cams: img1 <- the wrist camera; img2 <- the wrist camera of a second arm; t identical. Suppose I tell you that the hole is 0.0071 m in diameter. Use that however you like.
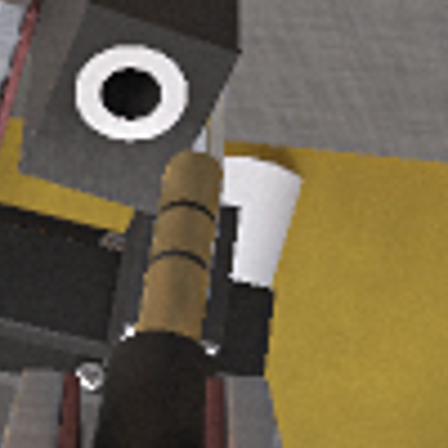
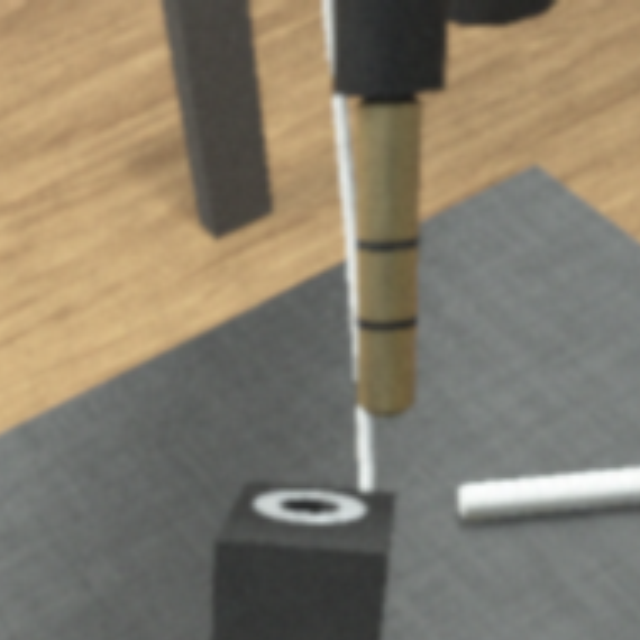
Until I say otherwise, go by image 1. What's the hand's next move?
Tilt the held piece's rear end 6° right and 3° towards the camera, pivoting on its tip. Move the held piece 7 mm left and 2 mm towards the camera. Then guide it straight in.
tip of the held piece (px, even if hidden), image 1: (195, 167)
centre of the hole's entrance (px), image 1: (130, 94)
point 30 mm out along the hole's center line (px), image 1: (122, 269)
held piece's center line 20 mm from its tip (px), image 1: (174, 296)
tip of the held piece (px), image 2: (385, 411)
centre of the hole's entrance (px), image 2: (309, 506)
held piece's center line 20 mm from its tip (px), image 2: (387, 208)
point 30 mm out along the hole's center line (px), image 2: (328, 211)
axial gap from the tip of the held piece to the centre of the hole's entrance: 11 mm
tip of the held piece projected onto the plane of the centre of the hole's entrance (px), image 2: (376, 509)
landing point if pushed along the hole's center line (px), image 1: (195, 109)
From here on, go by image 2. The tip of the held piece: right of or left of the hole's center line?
right
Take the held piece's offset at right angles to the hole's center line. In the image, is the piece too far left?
No
